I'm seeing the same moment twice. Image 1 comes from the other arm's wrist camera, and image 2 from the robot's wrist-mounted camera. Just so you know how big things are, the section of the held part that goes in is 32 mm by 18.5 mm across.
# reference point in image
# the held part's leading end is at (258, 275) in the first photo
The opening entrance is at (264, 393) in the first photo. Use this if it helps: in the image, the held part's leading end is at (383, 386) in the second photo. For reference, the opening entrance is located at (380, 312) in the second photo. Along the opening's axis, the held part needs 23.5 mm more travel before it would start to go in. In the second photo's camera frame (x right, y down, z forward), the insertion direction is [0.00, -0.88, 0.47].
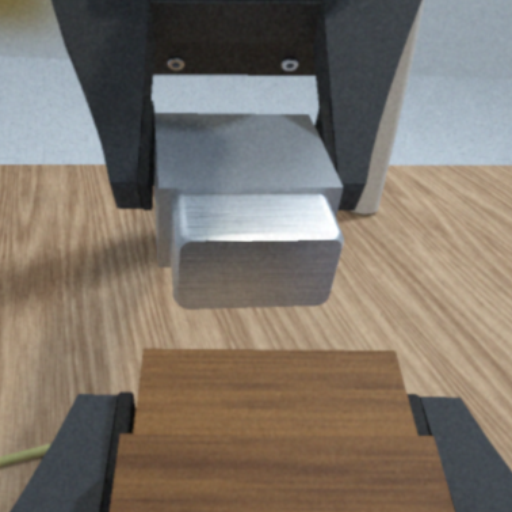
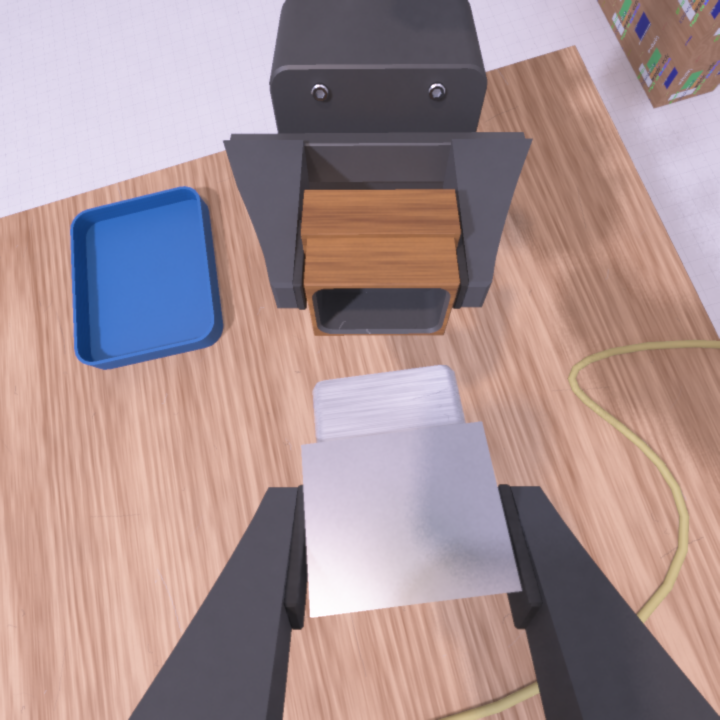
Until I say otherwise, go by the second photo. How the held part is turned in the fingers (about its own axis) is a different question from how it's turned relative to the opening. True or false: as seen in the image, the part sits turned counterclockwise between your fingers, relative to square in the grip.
True

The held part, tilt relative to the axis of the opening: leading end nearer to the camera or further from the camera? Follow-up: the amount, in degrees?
Nearer, 3.2 degrees

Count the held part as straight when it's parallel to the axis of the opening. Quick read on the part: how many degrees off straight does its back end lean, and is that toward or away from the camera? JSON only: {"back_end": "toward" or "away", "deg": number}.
{"back_end": "away", "deg": 3.2}

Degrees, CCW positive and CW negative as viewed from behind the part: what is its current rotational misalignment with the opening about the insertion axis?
3.9°

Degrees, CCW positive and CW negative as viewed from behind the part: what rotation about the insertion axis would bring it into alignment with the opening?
-3.9°

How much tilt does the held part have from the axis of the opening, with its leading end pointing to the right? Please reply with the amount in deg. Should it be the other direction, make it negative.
-6.3

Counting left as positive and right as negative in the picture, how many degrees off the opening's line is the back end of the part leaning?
-6.3°

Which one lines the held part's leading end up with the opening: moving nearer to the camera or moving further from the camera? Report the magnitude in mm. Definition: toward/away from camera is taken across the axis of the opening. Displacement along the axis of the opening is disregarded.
Further, 4 mm

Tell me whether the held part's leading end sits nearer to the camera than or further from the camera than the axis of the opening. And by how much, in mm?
Nearer, 4 mm
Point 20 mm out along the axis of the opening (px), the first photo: (258, 302)
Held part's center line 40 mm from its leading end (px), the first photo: (231, 161)
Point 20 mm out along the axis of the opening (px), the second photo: (381, 380)
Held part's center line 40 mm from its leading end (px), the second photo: (410, 572)
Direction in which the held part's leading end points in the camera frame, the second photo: [-0.11, -0.90, 0.42]
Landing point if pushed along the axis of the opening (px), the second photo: (381, 305)
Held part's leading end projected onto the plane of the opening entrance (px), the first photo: (264, 381)
